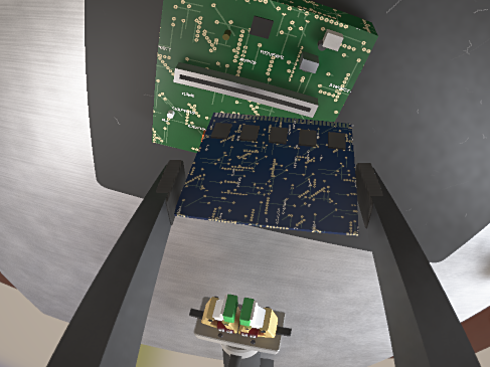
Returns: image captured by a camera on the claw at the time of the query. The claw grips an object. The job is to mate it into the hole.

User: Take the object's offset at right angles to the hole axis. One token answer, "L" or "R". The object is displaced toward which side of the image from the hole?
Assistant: R

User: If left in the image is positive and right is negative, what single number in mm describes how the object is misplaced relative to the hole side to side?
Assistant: -20.7 mm

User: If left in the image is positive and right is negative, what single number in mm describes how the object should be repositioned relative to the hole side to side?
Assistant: +20.7 mm

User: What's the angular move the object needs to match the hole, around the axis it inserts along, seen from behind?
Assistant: 16 degrees clockwise

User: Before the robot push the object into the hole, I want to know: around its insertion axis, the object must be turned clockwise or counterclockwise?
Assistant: Clockwise

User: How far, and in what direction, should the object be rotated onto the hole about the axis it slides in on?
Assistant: 16 degrees clockwise

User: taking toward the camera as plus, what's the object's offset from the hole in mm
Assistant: -4.0 mm

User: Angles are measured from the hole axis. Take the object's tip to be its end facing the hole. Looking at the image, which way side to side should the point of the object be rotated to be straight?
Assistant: Left

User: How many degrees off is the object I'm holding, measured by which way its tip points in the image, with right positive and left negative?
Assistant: 3°
